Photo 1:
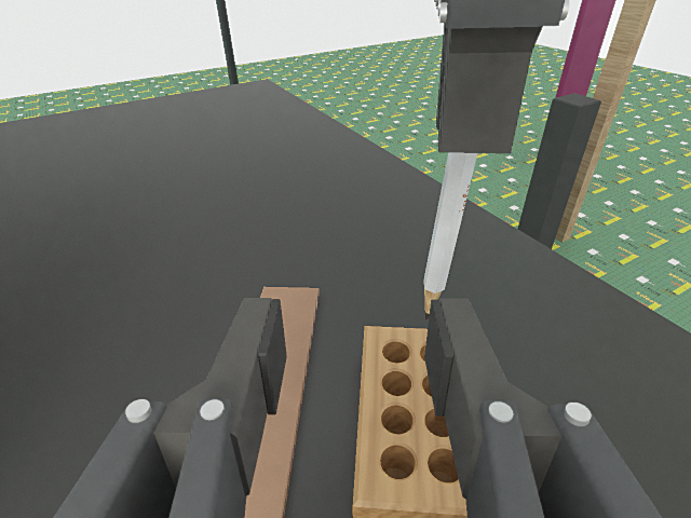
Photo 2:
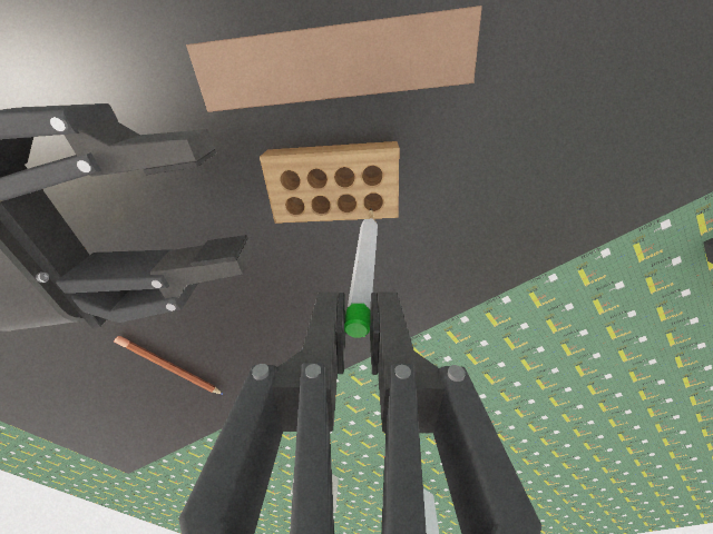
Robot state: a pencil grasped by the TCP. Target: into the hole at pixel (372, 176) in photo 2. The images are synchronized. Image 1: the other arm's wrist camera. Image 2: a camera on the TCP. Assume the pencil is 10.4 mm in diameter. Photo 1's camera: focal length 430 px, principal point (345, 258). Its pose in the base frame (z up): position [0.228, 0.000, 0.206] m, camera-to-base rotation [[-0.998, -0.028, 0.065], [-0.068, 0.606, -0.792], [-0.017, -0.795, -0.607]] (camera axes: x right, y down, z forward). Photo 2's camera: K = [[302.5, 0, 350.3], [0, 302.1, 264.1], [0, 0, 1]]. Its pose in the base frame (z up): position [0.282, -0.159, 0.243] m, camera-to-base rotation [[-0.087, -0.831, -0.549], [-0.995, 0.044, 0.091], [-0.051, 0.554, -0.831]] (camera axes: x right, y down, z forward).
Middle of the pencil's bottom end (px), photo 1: (426, 319)
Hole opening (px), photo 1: (396, 350)
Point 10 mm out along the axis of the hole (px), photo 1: (397, 338)
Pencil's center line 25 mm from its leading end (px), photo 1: (434, 283)
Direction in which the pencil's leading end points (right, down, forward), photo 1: [-0.02, 0.75, 0.66]
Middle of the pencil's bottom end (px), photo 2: (371, 208)
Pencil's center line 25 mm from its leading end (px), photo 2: (369, 226)
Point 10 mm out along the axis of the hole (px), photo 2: (372, 180)
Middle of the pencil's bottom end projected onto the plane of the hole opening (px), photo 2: (371, 194)
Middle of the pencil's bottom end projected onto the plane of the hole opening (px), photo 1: (421, 354)
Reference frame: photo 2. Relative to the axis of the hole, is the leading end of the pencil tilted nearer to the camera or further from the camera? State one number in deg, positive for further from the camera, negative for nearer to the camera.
-3
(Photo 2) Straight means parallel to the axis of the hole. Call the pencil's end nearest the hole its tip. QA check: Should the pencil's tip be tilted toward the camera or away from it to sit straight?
The tip should be tilted 3° away from the camera.
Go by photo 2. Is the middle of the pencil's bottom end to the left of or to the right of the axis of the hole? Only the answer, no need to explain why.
Left
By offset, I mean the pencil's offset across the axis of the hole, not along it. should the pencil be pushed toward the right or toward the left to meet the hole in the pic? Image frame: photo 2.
toward the right
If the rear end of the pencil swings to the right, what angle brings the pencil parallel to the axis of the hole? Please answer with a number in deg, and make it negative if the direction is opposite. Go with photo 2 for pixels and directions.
3
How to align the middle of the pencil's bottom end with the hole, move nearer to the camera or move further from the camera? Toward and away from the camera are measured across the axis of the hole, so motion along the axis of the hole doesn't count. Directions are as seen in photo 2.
Nearer
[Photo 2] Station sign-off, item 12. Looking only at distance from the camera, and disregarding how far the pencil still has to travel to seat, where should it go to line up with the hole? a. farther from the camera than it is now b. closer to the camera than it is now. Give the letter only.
b
